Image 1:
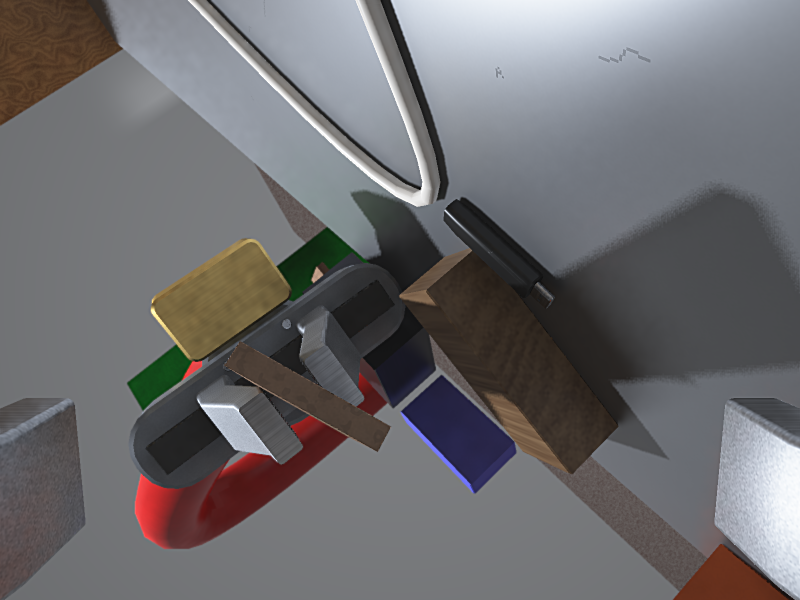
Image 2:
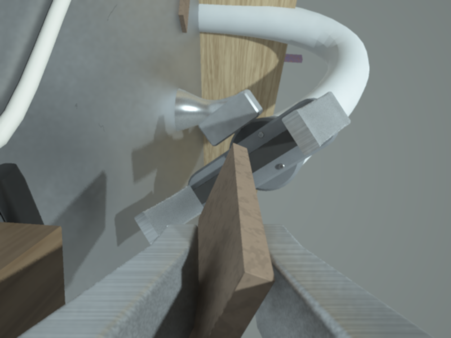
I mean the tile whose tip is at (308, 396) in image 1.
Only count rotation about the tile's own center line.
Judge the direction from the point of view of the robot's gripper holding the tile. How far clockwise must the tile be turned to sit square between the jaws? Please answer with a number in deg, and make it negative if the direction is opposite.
-23
